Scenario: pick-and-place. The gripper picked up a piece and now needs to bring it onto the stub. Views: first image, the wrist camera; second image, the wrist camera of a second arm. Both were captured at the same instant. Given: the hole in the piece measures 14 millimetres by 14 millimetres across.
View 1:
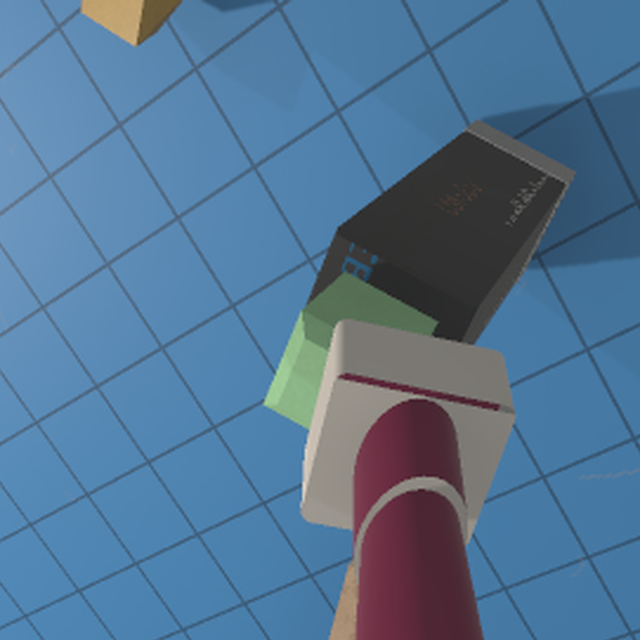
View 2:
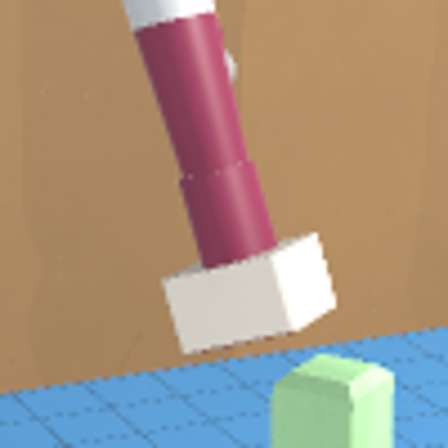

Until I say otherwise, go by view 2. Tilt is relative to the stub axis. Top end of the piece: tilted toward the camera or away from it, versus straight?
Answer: Away
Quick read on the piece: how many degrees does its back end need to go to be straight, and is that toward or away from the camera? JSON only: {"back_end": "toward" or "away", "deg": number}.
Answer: {"back_end": "toward", "deg": 11}
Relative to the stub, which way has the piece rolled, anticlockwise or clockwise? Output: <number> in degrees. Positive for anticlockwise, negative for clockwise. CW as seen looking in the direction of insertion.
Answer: +9
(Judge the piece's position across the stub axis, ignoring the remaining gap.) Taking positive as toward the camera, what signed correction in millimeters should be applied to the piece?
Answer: -0.8 mm
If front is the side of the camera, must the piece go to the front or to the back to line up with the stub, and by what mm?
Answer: To the back, 0.8 mm.
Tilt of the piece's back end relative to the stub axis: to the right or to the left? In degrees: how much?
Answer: left, 17 degrees
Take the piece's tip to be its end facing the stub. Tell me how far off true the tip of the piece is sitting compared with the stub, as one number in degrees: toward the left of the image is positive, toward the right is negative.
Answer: -17°
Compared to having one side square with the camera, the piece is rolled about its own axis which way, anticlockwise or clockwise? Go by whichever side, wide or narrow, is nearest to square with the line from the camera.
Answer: clockwise
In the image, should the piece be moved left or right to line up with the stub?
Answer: Right
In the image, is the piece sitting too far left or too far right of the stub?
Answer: Left
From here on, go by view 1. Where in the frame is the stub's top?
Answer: (326, 391)
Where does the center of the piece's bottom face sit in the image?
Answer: (401, 407)
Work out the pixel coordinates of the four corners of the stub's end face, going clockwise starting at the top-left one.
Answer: (304, 338), (377, 377), (346, 443), (277, 405)
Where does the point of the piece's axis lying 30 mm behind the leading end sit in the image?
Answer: (412, 584)
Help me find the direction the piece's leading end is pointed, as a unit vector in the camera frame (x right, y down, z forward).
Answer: [-0.01, -0.64, 0.77]
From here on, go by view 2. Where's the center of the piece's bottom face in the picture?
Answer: (261, 330)
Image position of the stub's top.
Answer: (334, 367)
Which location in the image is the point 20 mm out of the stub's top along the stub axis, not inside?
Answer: (338, 240)
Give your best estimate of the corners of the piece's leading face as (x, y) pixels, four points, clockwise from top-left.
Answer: (180, 356), (230, 328), (338, 304), (295, 332)
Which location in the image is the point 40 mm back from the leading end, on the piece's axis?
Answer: (187, 66)
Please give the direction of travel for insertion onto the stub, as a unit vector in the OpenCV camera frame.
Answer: [-0.06, 0.94, 0.32]
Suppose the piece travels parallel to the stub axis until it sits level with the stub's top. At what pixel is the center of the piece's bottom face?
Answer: (260, 368)
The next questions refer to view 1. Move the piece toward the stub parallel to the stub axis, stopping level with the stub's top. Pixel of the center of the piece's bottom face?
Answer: (415, 387)
